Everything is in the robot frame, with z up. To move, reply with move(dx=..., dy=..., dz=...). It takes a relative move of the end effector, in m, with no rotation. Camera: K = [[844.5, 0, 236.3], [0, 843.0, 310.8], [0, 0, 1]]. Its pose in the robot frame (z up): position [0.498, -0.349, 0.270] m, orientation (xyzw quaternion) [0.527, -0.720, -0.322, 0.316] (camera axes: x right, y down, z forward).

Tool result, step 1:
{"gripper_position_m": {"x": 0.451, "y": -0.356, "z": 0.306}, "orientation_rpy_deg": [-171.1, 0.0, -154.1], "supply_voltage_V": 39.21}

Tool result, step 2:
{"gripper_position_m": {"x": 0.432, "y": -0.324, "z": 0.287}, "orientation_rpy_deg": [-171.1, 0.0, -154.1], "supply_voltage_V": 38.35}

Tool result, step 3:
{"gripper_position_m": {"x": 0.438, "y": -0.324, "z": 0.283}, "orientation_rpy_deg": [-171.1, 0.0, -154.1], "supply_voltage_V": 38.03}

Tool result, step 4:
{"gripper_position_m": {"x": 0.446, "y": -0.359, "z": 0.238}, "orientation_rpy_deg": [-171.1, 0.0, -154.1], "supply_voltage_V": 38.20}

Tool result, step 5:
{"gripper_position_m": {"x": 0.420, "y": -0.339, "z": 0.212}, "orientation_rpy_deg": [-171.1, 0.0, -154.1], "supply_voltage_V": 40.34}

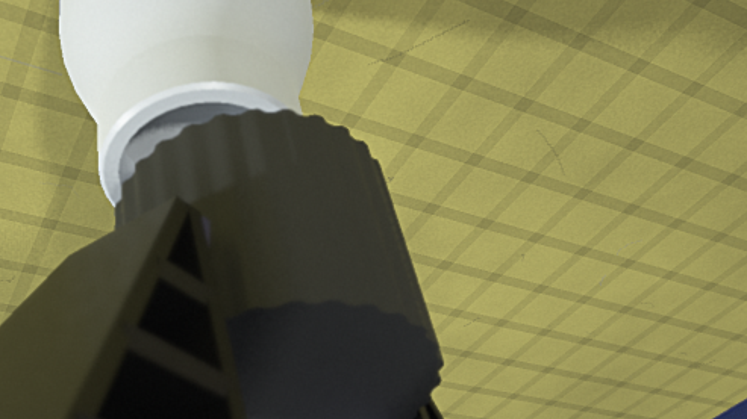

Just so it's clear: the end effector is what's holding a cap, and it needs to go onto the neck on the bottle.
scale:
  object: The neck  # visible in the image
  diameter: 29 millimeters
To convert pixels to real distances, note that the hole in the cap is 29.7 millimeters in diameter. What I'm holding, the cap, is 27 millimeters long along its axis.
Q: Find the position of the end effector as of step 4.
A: {"x": 0.446, "y": -0.359, "z": 0.238}

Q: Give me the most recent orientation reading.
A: [-171.1, 0.0, -154.1]
